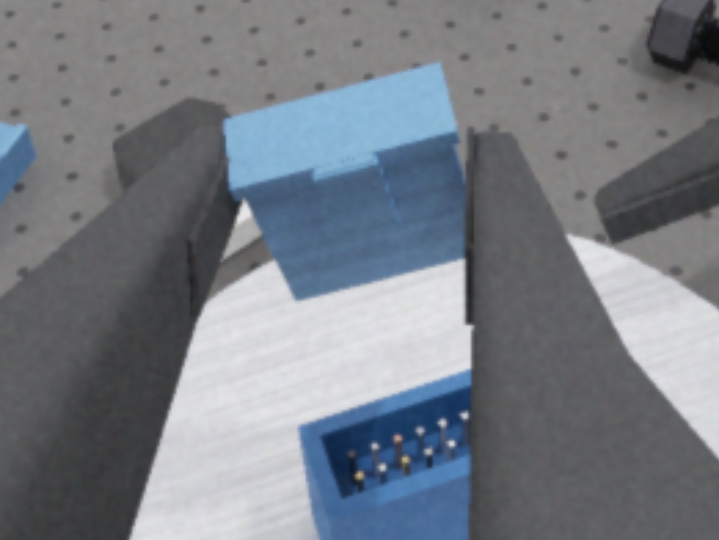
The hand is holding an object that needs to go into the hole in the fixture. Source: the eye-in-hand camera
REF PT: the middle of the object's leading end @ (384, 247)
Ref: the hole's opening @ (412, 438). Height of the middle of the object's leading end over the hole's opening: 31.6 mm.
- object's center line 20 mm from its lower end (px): (341, 136)
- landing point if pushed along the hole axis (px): (394, 401)
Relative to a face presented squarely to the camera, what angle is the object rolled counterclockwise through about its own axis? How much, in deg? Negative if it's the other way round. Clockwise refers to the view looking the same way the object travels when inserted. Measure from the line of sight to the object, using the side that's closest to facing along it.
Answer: -8.8
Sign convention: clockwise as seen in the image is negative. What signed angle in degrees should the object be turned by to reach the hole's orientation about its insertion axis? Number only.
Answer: 10.8
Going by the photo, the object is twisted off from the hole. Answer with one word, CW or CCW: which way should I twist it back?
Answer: CCW
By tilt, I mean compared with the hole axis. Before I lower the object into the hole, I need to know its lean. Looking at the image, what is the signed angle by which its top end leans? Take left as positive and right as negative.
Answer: 10.1°
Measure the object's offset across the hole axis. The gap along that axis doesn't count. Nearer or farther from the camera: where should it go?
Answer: nearer
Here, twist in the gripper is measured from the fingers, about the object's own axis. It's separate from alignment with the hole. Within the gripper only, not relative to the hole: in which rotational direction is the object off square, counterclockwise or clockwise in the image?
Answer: Counterclockwise
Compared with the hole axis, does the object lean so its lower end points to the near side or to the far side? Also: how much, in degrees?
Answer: far side, 3.1°
